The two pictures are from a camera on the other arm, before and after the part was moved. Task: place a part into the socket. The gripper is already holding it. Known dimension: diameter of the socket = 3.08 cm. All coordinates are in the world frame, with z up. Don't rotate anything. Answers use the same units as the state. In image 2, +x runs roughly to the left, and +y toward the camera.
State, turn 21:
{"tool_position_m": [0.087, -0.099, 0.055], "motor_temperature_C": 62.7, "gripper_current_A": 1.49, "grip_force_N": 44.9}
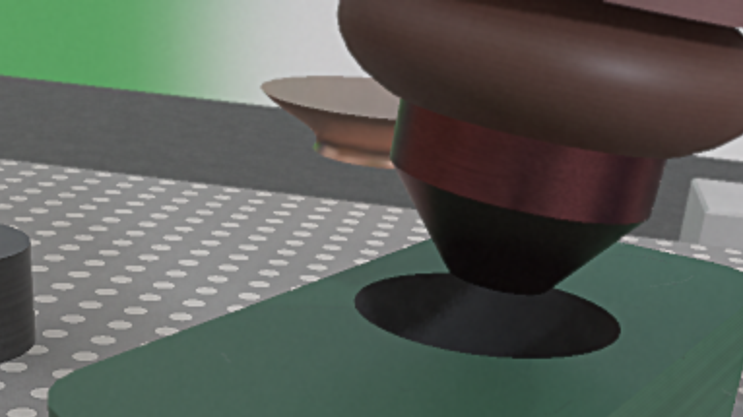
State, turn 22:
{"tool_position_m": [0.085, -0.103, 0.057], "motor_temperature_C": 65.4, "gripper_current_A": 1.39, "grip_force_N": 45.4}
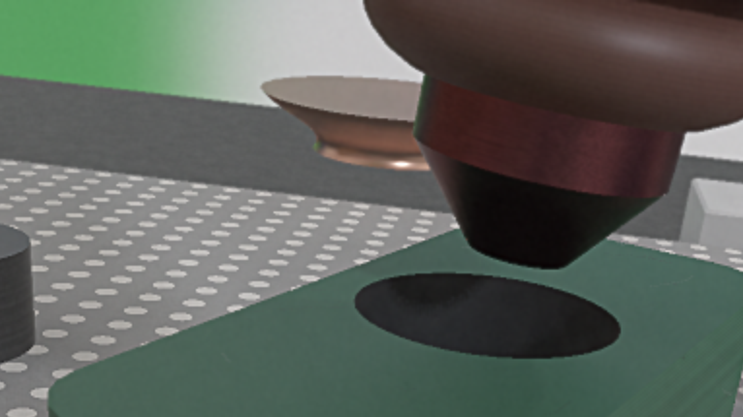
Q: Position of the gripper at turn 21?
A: [0.087, -0.099, 0.055]
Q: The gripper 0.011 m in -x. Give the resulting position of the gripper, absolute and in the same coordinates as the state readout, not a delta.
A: [0.074, -0.103, 0.057]
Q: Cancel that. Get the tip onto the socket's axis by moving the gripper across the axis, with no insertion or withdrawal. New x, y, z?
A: [0.088, -0.103, 0.057]
